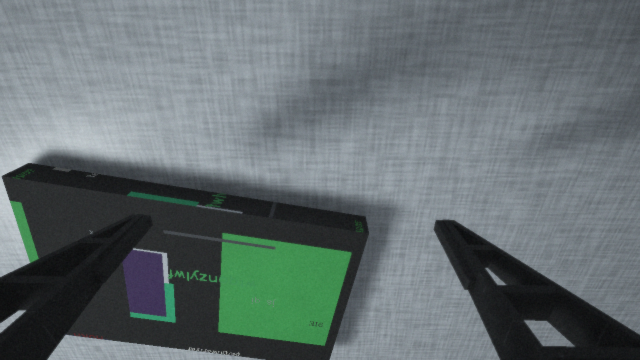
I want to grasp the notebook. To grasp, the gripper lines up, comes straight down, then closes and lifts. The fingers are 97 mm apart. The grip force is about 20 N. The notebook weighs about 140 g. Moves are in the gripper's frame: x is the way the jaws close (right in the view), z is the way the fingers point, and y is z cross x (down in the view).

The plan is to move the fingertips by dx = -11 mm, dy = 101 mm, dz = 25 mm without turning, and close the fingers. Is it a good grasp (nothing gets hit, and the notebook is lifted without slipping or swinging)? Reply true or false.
false

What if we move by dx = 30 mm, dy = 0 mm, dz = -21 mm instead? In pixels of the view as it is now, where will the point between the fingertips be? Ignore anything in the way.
[392, 268]

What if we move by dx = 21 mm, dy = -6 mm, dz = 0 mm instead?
[356, 207]

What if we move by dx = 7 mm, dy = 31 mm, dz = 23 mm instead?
[315, 248]

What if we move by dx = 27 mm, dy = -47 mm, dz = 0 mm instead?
[386, 81]

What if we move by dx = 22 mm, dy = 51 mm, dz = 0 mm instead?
[347, 323]

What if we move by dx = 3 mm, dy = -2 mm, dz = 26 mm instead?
[305, 181]

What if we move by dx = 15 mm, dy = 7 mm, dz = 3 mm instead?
[334, 234]

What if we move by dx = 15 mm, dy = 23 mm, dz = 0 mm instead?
[334, 273]
